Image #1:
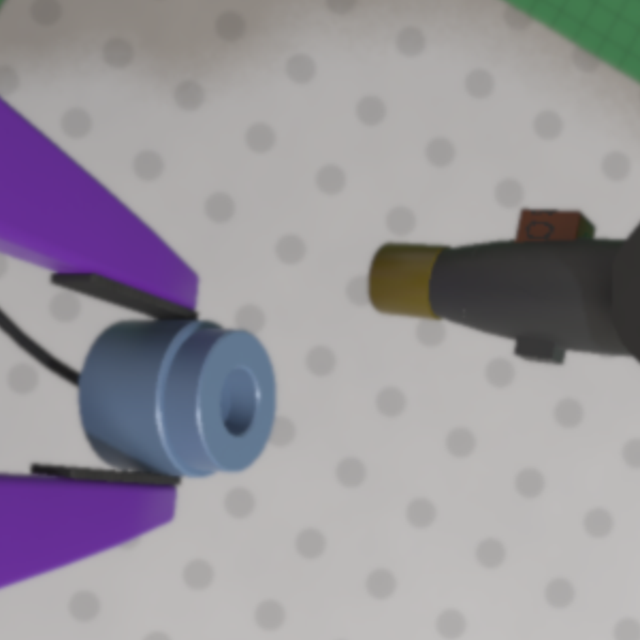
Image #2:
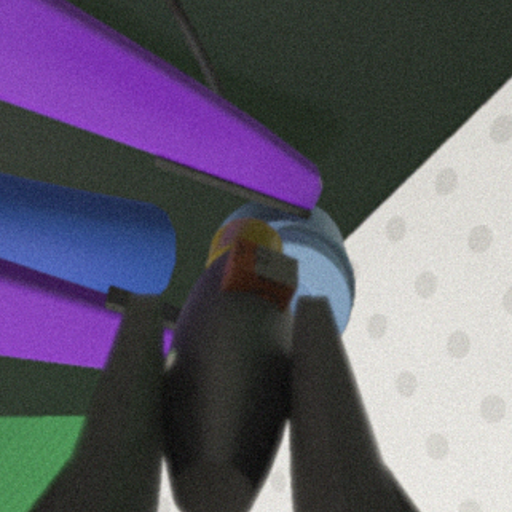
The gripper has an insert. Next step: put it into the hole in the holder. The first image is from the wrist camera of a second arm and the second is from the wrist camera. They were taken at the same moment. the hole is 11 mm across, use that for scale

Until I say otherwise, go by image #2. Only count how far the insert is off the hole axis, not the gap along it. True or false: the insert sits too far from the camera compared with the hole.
False
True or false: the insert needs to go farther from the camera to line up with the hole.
True
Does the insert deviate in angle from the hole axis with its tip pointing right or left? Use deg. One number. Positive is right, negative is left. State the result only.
5
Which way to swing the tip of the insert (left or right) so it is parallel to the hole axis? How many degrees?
Left, 5 deg
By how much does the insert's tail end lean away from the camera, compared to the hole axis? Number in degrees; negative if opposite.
4
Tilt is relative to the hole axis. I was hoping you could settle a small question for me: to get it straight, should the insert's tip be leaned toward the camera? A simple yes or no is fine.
No
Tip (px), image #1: (384, 278)
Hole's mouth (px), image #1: (240, 401)
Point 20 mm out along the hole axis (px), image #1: (349, 408)
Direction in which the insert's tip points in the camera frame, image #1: [-0.81, -0.19, 0.56]
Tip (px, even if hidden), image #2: (247, 250)
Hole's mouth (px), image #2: (283, 308)
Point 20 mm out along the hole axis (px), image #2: (289, 357)
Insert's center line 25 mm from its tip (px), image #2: (234, 344)
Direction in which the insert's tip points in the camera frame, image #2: [0.12, -0.53, 0.84]
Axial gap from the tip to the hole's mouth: 3.0 cm
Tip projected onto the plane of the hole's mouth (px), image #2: (244, 190)
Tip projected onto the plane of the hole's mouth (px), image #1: (203, 282)
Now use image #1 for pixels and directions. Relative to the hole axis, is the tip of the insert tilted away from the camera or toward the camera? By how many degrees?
Away, 3 deg
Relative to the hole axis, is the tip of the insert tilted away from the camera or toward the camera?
Away
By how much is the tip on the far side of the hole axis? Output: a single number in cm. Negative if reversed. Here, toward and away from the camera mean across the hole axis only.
-1.1
